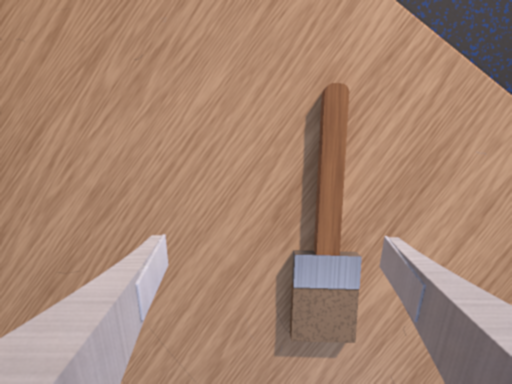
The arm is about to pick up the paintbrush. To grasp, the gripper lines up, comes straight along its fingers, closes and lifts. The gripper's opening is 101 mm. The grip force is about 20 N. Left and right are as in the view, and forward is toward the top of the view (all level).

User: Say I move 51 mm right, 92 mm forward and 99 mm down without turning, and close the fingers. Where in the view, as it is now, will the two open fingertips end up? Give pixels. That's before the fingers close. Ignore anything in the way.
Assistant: (267, 92) and (402, 94)

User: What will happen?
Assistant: It's held firmly, and lifts cleanly.

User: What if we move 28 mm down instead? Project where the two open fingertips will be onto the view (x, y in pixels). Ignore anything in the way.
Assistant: (180, 235) and (361, 237)
